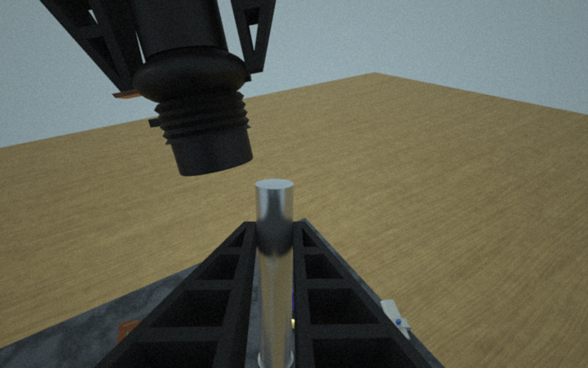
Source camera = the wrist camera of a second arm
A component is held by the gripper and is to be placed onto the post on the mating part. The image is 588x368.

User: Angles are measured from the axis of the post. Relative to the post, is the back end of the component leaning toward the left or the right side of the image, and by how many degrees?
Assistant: Toward the left side, 11 degrees
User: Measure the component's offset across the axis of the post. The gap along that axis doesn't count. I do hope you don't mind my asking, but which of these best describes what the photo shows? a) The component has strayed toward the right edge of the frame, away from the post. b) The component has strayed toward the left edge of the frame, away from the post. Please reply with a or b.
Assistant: b
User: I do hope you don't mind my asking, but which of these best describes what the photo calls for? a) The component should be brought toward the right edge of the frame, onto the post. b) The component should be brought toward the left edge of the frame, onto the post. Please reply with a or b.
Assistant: a
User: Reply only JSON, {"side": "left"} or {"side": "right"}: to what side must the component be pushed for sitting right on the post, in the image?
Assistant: {"side": "right"}
